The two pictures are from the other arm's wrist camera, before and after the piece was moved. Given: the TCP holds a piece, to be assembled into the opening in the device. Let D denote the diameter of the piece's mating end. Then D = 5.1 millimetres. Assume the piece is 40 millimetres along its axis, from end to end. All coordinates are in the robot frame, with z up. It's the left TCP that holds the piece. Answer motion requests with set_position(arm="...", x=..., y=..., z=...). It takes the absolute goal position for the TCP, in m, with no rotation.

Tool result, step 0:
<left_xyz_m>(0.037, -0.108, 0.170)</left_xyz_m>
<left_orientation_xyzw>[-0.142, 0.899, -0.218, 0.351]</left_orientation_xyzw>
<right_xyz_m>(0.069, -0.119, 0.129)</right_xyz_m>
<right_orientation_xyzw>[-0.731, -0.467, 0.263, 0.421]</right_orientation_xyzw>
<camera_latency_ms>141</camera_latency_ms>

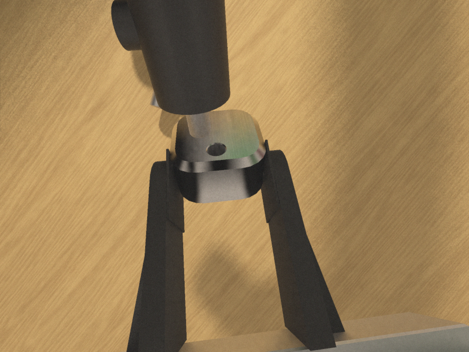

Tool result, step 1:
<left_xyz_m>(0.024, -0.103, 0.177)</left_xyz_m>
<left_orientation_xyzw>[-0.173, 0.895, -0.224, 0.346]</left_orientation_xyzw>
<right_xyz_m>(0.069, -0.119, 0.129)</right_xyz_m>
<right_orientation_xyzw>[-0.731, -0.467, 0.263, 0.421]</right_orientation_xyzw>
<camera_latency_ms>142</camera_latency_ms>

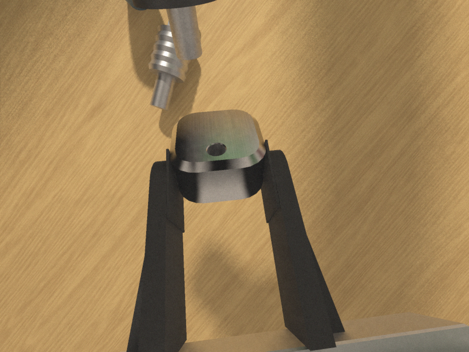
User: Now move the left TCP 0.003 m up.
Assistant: set_position(arm="left", x=0.024, y=-0.103, z=0.180)

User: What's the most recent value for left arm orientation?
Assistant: [-0.173, 0.895, -0.224, 0.346]
